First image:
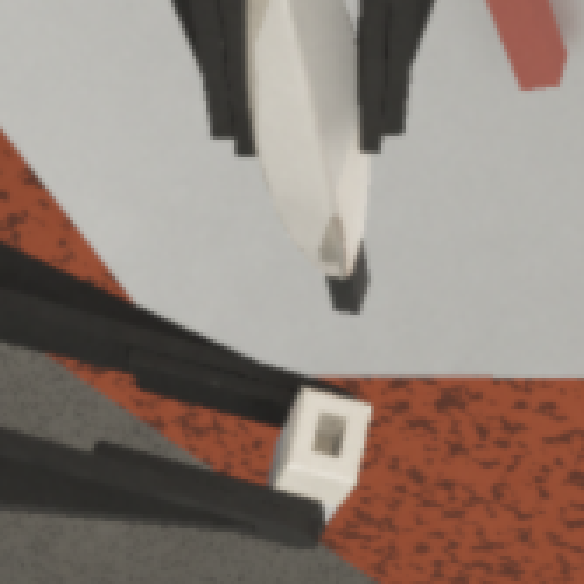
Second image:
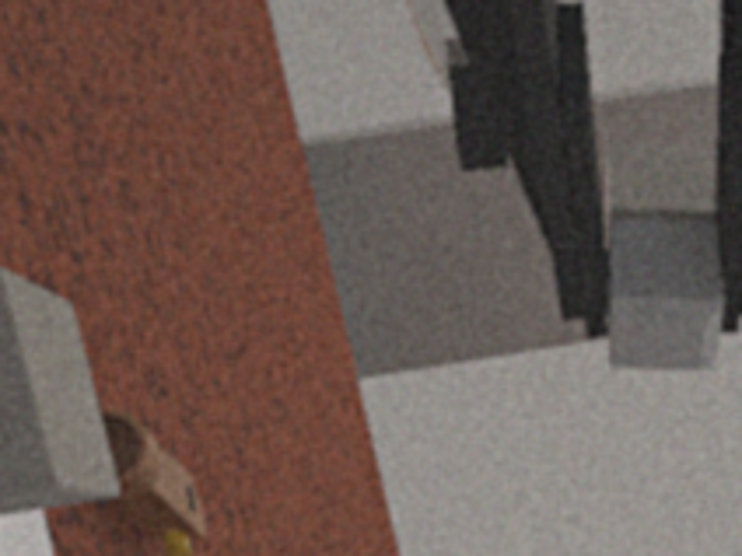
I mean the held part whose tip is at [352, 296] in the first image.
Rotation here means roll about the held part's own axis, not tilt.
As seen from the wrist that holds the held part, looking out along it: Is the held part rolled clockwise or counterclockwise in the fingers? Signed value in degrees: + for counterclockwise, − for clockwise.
-17
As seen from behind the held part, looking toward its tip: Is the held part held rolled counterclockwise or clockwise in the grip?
Clockwise
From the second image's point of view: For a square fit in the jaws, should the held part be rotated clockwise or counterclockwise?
Clockwise
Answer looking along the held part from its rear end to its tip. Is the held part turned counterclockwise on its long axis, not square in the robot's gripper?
No
